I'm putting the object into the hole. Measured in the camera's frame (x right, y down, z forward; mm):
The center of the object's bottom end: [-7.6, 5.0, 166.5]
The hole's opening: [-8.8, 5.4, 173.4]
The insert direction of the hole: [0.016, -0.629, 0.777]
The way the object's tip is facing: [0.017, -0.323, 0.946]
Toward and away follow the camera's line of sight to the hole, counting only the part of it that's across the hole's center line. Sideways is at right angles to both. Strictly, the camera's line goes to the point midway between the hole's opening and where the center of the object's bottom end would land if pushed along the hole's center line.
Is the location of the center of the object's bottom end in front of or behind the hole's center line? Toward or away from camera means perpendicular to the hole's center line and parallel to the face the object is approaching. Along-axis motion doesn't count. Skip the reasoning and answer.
In front
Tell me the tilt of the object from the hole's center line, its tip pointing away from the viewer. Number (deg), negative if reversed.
20
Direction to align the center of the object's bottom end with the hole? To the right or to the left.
Left
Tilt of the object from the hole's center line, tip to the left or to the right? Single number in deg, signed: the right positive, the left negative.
2
